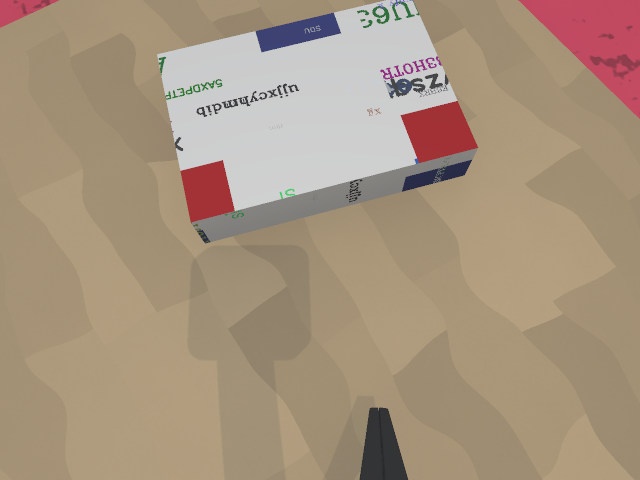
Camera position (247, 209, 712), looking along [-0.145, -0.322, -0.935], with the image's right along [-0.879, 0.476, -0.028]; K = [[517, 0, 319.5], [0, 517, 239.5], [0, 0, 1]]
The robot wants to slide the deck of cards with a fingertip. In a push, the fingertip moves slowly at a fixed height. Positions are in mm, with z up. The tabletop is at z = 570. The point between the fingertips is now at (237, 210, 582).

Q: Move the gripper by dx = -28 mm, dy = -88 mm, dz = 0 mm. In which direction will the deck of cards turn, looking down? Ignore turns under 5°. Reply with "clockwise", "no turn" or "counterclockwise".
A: no turn
